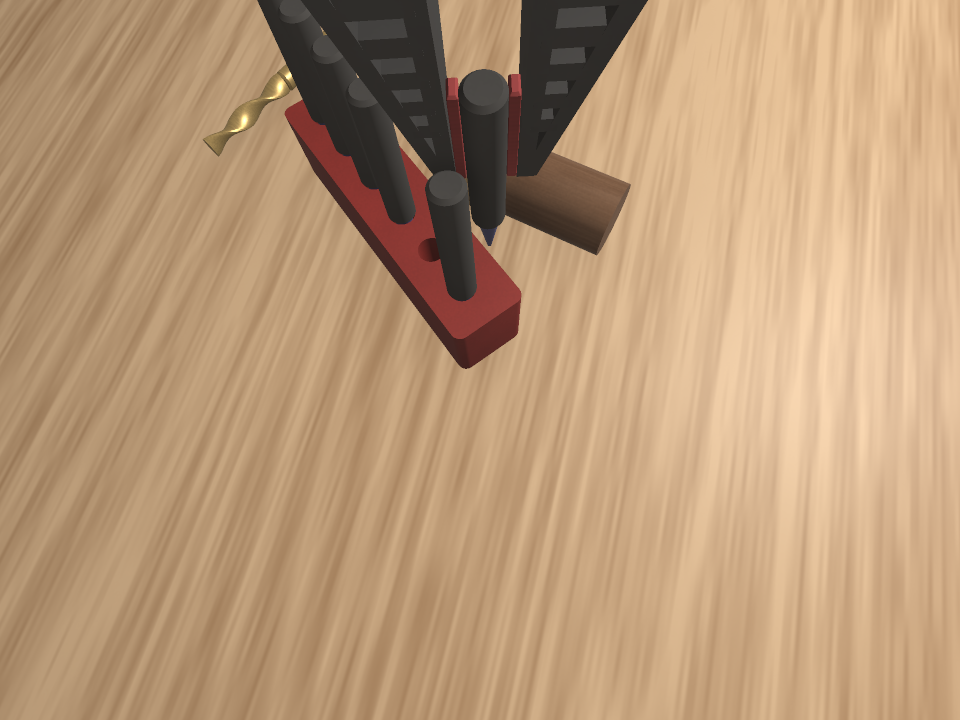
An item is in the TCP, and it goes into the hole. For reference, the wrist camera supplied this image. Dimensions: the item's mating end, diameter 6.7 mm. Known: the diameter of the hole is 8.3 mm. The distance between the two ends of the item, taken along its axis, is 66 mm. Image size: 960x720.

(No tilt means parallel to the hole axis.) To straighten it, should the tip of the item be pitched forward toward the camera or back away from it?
The tip should be pitched forward toward the camera.

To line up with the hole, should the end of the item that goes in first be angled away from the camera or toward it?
toward

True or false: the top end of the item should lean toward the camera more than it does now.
False

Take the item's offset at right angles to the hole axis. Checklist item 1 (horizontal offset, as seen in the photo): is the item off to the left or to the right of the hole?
Right
